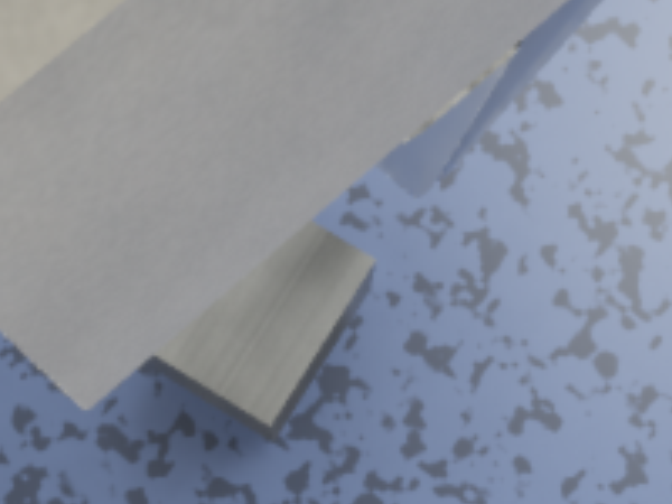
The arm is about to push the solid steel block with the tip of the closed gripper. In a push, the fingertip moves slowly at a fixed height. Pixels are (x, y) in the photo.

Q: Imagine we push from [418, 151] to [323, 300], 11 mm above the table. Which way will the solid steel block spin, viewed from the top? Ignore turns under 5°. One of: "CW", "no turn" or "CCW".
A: CW
